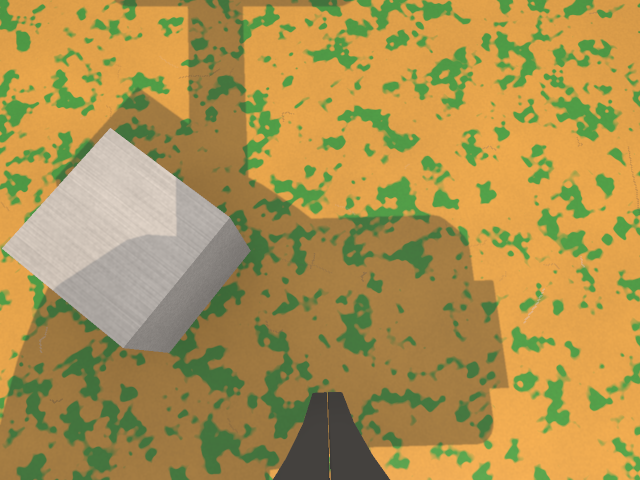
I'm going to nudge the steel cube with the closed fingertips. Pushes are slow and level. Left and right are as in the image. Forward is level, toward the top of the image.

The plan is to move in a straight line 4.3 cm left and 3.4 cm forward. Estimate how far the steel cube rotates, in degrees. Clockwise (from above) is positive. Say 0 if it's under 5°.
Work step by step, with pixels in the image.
The push goes from [327, 402] to [153, 260].
In the image, it goes mostly left.
The center of mass is at [142, 249]. Projected to the push's height, it's at [146, 252].
The push's line passes through the center of mass.
Pushing left, through the center of mass, slides it with almost no turn.
Answer: 0
